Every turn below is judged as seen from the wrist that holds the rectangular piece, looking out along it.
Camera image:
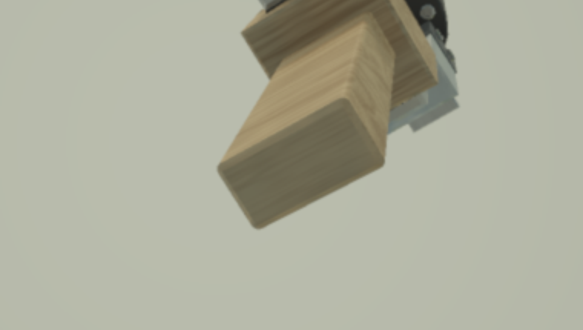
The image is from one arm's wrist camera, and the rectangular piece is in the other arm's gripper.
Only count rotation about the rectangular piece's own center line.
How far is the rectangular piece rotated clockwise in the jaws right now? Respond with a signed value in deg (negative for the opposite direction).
-2
